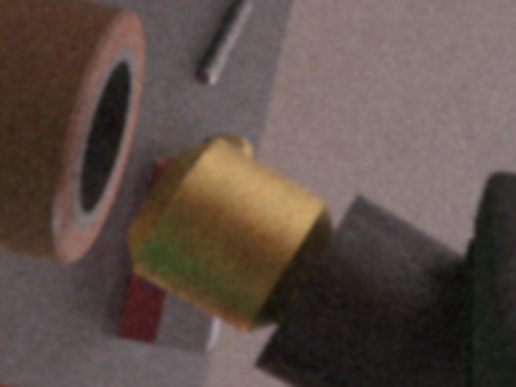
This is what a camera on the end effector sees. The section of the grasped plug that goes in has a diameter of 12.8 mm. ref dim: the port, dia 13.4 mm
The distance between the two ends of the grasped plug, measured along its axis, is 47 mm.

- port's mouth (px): (106, 136)
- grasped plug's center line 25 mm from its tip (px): (417, 341)

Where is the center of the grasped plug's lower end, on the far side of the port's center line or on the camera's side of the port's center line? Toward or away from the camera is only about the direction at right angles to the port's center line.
camera's side

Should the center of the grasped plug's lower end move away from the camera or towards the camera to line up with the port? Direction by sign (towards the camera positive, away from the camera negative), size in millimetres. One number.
-2.1

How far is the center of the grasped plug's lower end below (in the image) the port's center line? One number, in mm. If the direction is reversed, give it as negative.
3.7

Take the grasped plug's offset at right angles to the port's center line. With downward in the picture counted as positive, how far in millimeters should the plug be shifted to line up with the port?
-3.7 mm
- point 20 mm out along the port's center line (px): (341, 186)
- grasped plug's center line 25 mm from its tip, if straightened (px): (452, 252)

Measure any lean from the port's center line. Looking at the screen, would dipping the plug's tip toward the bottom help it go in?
Yes

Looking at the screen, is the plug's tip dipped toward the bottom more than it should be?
No
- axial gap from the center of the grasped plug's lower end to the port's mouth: 5.6 mm
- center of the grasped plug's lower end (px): (159, 192)

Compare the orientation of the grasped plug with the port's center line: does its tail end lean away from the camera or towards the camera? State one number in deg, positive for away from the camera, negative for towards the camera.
0
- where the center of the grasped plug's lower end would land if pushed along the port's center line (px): (89, 178)
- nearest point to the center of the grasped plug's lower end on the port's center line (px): (173, 150)
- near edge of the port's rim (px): (87, 131)
